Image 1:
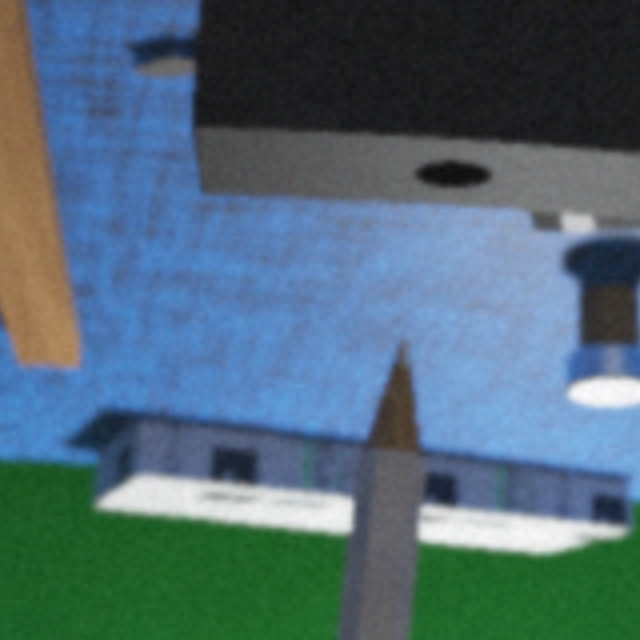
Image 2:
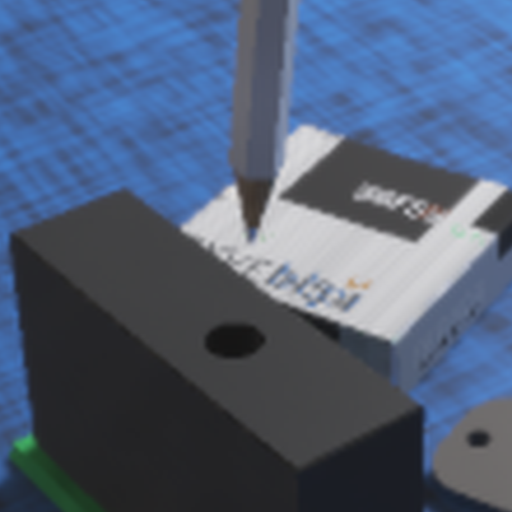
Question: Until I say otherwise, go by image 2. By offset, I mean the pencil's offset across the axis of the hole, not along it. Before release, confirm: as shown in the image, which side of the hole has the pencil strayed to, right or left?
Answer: Right
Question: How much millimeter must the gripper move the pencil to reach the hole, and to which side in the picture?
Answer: 2.8 mm to the left
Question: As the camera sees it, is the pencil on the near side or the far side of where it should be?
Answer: the near side
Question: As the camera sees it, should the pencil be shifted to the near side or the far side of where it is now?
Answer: the far side
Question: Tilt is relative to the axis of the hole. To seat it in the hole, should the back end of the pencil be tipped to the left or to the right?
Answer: left
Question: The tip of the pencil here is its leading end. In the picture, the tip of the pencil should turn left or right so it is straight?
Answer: right
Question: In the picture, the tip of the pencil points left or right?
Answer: left
